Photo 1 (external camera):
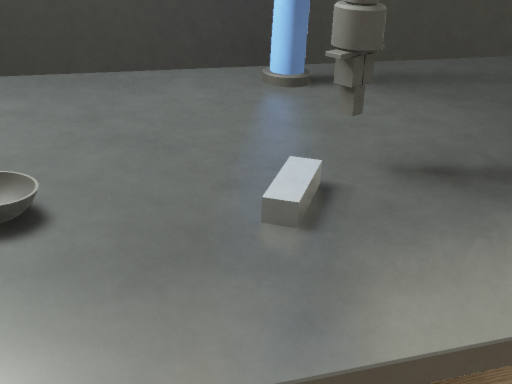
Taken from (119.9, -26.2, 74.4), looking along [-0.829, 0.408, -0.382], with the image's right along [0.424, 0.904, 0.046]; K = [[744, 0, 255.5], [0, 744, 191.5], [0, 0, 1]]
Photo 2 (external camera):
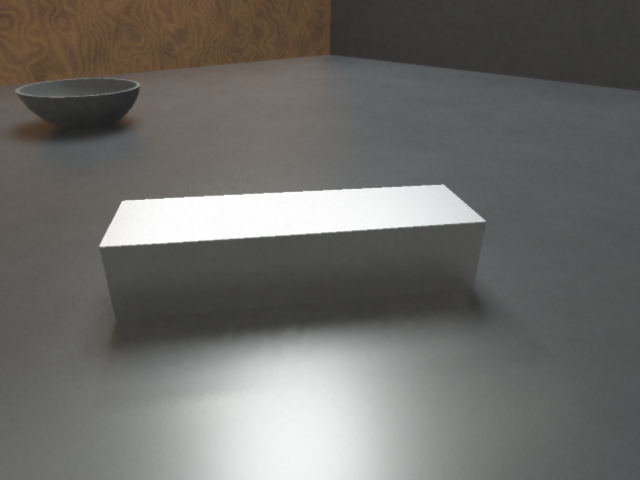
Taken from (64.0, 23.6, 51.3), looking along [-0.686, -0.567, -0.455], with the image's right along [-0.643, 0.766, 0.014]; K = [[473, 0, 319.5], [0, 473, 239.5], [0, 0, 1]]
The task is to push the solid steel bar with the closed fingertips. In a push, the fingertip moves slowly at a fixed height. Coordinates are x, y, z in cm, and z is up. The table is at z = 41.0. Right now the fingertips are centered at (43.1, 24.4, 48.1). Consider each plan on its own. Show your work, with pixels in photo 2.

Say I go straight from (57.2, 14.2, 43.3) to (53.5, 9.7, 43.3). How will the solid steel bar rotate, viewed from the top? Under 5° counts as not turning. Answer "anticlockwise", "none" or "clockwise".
Center of mass: (298, 244)
Path: (215, 309) to (218, 224)
Looking along the push, its line passes 3.1 cm left of the center of mass.
Pushing on the left turns it clockwise.
Answer: clockwise

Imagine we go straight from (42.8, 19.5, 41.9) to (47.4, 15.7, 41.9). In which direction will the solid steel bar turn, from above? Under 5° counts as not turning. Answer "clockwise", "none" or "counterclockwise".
Center of mass: (298, 244)
Path: (550, 238) to (423, 248)
The line of the push goes through the center of mass.
That leaves almost no lever to turn it.
Answer: none

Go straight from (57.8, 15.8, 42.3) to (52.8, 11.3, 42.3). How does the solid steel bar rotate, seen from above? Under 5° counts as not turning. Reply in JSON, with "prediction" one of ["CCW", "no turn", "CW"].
Center of mass: (298, 244)
Path: (239, 372) to (260, 252)
Looking along the push, its line passes 1.5 cm left of the center of mass.
Pushing on the left turns it clockwise.
Answer: {"prediction": "CW"}
